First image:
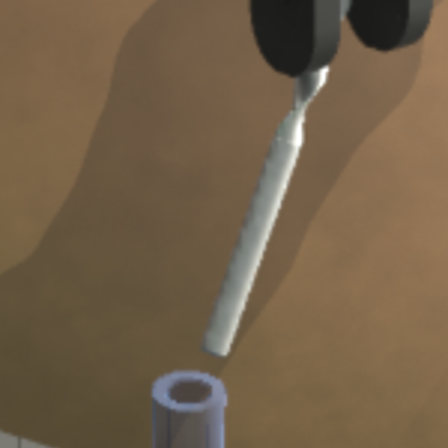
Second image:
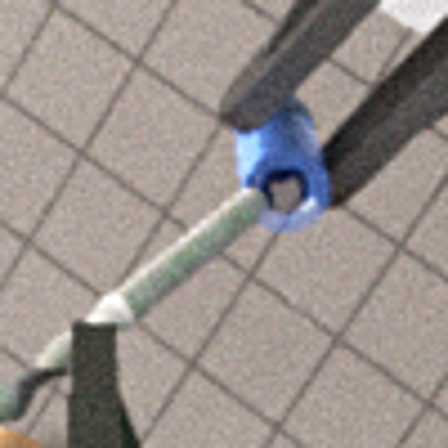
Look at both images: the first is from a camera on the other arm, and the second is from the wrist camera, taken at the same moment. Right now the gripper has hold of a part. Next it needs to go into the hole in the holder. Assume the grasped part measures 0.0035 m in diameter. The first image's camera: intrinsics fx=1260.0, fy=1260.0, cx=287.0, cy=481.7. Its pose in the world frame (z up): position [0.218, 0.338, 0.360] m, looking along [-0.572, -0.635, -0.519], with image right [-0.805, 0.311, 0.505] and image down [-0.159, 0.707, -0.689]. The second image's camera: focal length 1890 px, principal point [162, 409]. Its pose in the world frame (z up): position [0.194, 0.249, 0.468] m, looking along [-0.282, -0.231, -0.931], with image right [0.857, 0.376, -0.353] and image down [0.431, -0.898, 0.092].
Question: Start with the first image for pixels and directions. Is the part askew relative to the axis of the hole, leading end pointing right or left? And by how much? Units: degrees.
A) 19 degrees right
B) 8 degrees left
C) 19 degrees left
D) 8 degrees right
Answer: C
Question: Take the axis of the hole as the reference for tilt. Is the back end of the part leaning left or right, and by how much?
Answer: Right, 19°
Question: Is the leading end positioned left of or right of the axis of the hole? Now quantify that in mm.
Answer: Right, 2.8 mm
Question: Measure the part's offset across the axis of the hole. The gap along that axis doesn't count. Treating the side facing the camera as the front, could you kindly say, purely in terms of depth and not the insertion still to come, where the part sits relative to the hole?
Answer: Behind it
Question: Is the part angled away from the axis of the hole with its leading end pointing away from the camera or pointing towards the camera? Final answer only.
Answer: Towards
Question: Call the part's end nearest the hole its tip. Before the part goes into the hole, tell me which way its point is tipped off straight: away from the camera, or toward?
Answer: Toward
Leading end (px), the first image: [212, 353]
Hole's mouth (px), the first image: [188, 390]
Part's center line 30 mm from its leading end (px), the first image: [296, 112]
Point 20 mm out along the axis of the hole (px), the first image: [189, 241]
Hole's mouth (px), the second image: [286, 192]
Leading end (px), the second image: [255, 202]
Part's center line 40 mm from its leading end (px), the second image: [32, 383]
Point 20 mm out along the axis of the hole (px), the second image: [298, 258]
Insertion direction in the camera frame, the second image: [0.00, -0.41, 0.91]
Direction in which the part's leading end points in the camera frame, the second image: [0.51, -0.46, 0.72]
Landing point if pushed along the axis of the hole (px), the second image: [253, 189]
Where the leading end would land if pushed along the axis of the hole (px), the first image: [211, 382]
